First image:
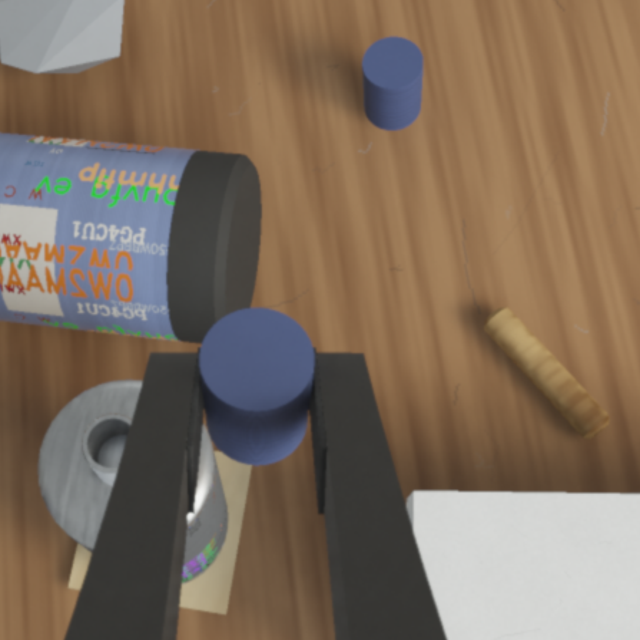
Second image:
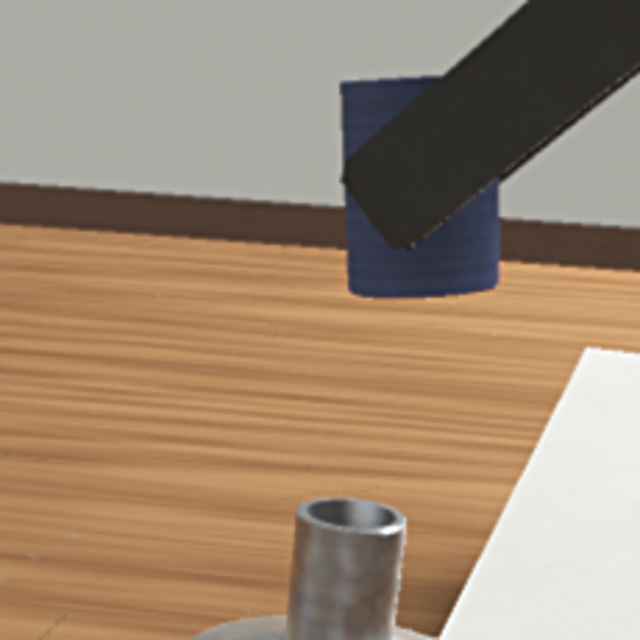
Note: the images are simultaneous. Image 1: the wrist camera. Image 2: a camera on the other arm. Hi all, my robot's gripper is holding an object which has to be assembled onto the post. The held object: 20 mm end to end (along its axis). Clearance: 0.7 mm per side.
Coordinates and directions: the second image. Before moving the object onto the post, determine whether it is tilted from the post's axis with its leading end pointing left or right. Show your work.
Leading end at [423, 288]
20 mm back along its center line: [418, 77]
If it were straight, that would be at [448, 77]
The difference has a component of 30.0 px left
At about 10.5 px/mm, that's 30.0 / 10.5 = 2.9 mm
Its rear end leans asin(2.9 / 20) = 8° that way, so its leading end points right
So: right

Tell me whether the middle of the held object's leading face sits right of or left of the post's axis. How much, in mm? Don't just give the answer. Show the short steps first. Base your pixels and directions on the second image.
Leading end at [423, 288], post at [351, 513]
Gap along the axis ≈ 16.7 mm
Pushed straight on, it lands at [404, 451]
Its miss has a component of 44.8 px right
Scale that way ≈ 10.3 px/mm
Offset = 44.8 / 10.3 = 4.3 mm
So: 4.3 mm right

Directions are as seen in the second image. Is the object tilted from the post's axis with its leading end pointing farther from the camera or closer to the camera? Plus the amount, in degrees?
2° closer

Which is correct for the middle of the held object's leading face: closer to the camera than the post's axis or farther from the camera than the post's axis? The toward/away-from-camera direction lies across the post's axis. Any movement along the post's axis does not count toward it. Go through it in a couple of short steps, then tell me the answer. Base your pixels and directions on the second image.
The second image: leading end at [423, 288], post at [351, 513]
The first image: leading end at [256, 418], post at [112, 442]
Let g be the gap along the axis, d the offset away from the second image's camera, and s the offset to the right in the second image
s ≈ 4.4 mm
In the second image it looks 23.0 mm out along the axis: 0.96 g + 0.3 d = 23.0
In the first image it looks 19.8 mm across the axis (right is positive): 0.91 d - 0.41 s = 19.8
Solving: g = 16.5 mm, d = 23.7 mm
So: farther
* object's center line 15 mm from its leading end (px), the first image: [256, 374]
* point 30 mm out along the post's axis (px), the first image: [79, 392]
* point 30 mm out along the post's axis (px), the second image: [388, 173]
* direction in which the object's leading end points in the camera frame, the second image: [0.06, 0.94, 0.33]
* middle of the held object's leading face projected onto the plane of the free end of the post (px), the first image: [258, 443]
